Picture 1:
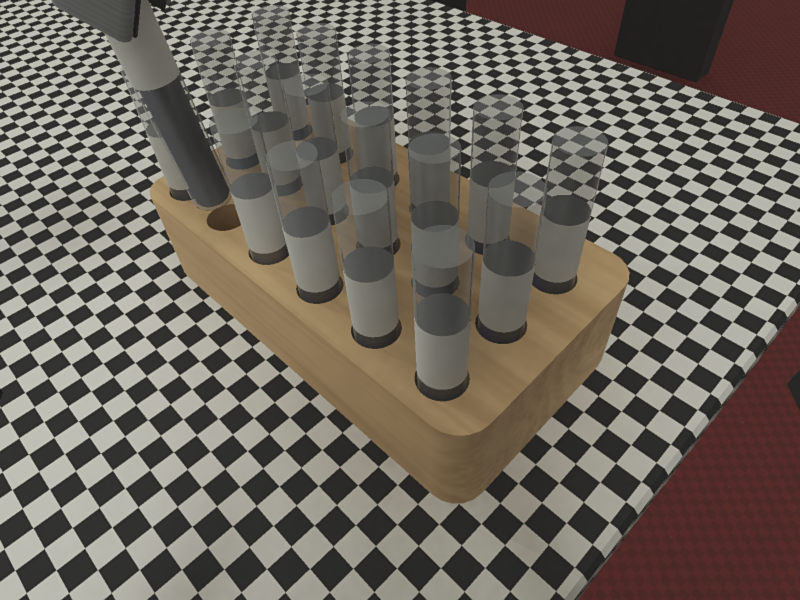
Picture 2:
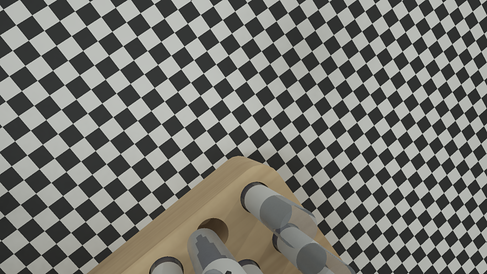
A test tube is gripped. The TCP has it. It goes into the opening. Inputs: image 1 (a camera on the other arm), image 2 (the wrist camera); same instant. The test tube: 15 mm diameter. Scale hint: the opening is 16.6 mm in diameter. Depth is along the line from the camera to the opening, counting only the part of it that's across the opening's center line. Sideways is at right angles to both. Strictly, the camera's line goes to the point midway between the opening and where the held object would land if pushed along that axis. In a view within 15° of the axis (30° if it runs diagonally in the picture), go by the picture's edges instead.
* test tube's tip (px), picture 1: (214, 198)
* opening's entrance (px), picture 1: (227, 217)
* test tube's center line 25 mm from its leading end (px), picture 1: (187, 142)
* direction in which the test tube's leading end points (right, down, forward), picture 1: [0.14, 0.64, 0.76]
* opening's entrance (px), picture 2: (212, 234)
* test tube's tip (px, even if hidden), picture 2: (203, 244)
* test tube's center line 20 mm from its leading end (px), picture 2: (209, 256)
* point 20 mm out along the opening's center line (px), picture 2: (220, 248)
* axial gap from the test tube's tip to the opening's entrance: 15 mm
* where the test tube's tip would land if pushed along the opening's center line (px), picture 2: (198, 234)
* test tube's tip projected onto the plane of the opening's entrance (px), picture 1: (224, 228)

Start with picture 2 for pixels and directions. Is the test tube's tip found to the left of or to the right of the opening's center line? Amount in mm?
6 mm left

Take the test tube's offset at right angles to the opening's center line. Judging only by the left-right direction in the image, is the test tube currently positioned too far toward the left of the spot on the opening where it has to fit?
Yes

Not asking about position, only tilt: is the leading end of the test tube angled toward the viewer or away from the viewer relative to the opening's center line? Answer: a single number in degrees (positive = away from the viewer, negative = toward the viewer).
+5

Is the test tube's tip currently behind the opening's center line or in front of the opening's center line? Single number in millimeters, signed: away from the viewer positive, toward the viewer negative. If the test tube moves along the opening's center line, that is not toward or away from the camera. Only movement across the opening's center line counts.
-4

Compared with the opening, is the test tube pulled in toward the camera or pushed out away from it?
Pulled in

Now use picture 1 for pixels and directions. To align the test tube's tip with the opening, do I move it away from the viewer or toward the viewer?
away

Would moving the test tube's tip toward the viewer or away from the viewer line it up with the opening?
away

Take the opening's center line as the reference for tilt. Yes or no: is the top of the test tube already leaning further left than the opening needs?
yes

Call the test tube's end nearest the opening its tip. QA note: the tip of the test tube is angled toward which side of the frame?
Right
